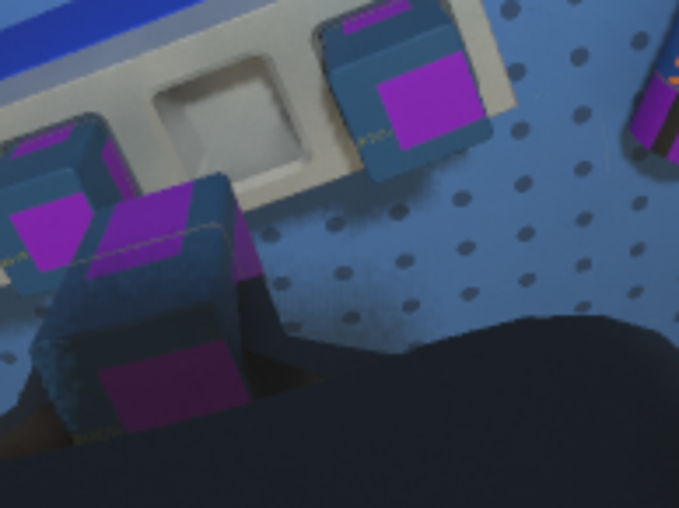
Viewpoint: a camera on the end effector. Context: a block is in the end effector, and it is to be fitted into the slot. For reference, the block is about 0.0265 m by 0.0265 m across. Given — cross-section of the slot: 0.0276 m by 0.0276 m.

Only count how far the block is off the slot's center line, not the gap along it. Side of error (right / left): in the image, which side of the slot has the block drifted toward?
Left
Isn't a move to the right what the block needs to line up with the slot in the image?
Yes
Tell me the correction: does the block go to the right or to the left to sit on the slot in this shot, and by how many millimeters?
To the right, 5 millimeters
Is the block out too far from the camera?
Yes
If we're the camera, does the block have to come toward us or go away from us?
toward us
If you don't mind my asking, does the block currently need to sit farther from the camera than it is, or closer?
closer
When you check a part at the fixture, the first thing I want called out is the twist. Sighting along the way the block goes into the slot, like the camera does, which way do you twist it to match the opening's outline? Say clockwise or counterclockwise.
counterclockwise
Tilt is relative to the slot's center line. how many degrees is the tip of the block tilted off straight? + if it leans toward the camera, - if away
-7°
